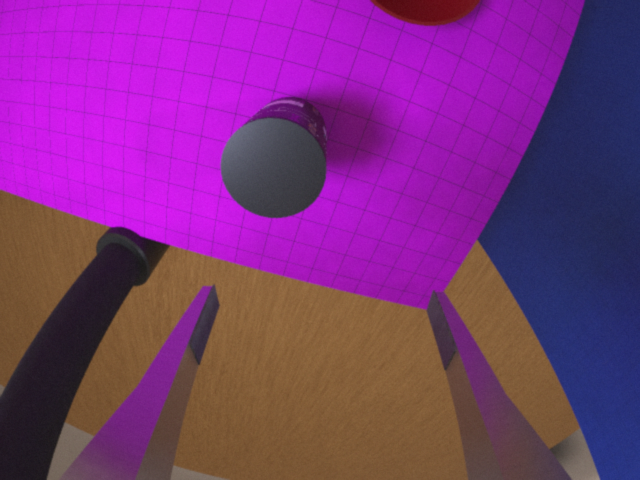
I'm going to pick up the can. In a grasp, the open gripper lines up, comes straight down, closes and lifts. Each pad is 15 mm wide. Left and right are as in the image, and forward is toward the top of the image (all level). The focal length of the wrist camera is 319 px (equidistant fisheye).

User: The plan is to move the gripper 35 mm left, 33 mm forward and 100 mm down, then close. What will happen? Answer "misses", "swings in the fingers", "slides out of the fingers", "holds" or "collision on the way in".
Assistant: holds
